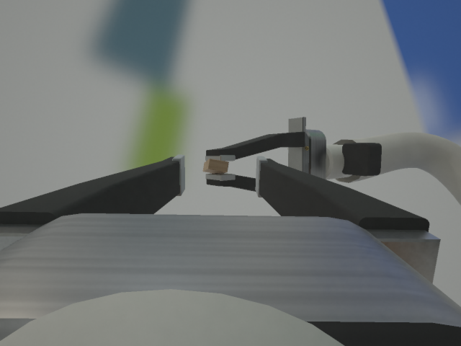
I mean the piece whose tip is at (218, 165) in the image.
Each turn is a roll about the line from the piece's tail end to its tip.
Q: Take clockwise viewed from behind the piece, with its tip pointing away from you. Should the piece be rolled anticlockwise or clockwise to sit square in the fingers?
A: Clockwise
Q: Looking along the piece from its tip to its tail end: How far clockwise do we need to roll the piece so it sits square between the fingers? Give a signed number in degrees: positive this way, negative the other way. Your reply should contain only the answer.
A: -11
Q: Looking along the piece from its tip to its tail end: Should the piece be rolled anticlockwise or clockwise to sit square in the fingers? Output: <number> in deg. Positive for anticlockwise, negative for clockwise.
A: +11
